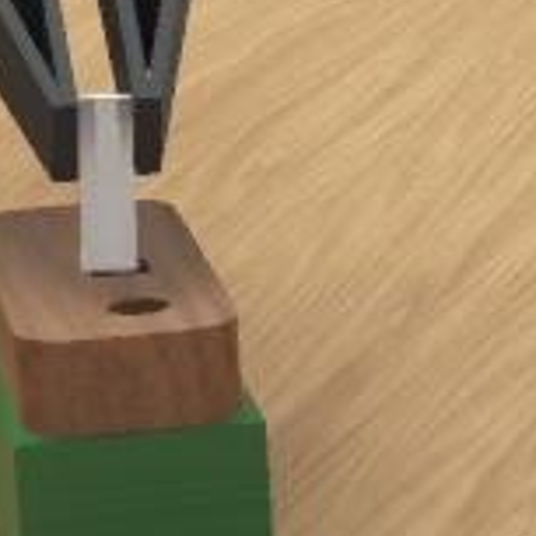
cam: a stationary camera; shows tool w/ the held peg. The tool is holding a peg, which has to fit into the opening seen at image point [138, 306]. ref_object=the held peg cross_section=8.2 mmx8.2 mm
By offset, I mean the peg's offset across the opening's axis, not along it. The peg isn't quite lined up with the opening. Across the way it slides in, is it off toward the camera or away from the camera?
away
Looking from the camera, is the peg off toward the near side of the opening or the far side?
Far side
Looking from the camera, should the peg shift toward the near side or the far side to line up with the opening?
Near side
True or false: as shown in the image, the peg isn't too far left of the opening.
False
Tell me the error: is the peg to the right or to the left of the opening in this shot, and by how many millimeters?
To the left, 4 millimeters
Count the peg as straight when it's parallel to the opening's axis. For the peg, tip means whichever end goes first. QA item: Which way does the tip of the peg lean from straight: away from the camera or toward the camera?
The tip leans 12° toward the camera.
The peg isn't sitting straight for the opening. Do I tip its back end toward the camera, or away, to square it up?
Toward
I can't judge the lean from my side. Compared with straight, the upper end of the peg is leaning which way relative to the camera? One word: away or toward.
away
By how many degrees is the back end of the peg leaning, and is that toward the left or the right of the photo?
2°, toward the right.
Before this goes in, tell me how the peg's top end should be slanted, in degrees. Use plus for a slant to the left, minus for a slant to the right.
+2°
